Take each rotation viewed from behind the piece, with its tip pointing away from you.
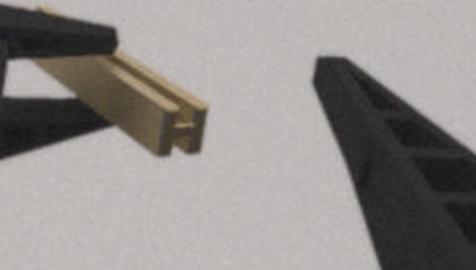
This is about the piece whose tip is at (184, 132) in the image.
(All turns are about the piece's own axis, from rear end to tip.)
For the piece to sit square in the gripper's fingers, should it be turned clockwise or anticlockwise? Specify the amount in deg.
21° clockwise
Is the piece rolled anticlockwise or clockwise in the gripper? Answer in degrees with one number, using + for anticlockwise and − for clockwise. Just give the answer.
21
